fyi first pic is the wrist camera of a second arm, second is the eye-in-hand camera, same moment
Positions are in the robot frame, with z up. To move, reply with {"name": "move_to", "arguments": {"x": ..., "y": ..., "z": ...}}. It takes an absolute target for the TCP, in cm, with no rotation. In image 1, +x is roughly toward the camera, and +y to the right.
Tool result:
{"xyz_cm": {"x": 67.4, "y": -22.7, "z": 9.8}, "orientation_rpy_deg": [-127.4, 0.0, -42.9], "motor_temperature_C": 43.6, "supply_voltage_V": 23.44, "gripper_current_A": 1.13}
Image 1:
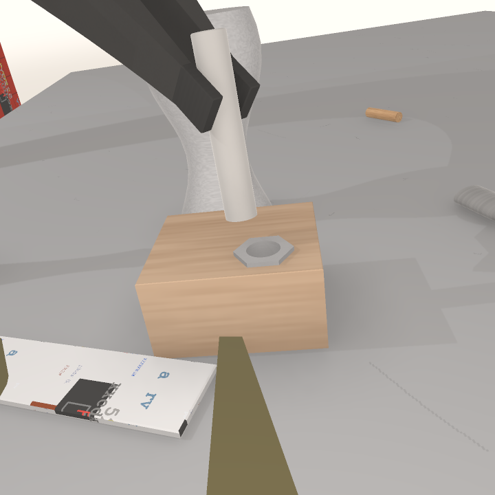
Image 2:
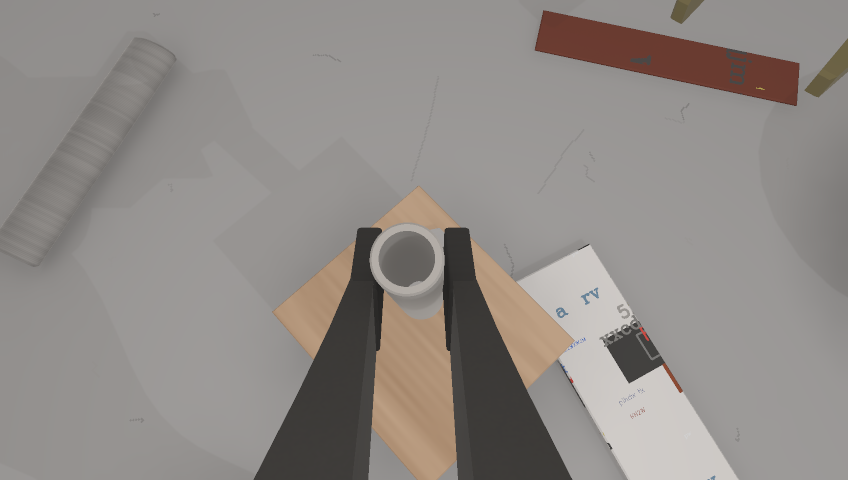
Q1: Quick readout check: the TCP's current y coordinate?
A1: -22.7
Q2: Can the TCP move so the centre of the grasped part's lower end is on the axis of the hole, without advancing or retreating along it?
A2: {"name": "move_to", "arguments": {"x": 68.6, "y": -21.8, "z": 9.8}}
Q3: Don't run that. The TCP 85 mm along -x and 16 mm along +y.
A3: {"name": "move_to", "arguments": {"x": 58.9, "y": -21.1, "z": 9.8}}
